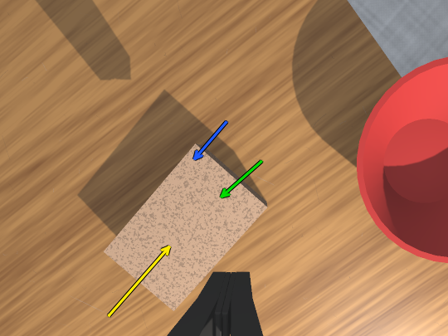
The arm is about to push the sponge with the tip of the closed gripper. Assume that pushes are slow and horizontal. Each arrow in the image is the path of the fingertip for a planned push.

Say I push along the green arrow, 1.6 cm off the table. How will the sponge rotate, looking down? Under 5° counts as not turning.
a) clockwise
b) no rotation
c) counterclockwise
b
